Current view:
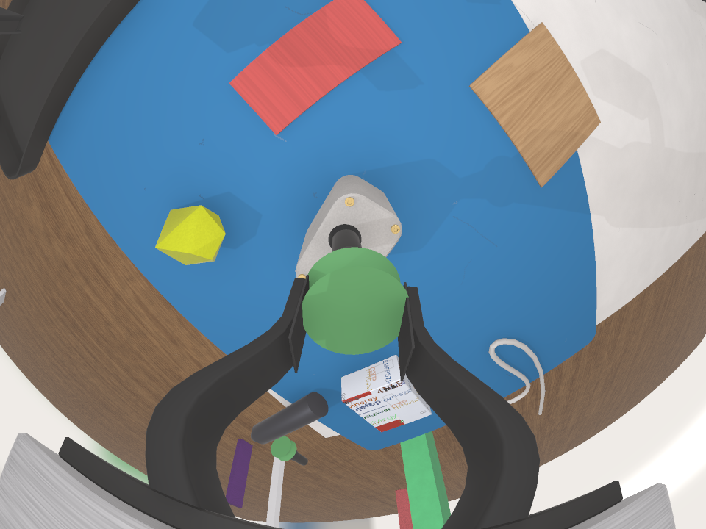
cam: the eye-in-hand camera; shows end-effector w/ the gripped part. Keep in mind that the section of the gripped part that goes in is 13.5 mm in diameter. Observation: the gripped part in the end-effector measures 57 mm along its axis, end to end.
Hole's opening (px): (344, 239)
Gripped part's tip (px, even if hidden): (345, 242)
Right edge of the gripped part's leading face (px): (359, 241)
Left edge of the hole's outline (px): (329, 240)
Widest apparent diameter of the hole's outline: 32 px
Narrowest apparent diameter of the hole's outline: 29 px
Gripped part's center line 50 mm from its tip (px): (354, 301)
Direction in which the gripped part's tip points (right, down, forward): [-0.08, -0.45, 0.89]
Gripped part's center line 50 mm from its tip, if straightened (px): (347, 306)
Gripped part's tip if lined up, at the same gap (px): (345, 241)
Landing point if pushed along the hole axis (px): (345, 240)
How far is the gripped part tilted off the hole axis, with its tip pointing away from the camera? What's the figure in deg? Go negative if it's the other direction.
+2
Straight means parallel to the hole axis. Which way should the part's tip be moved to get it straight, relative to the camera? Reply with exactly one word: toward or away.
toward
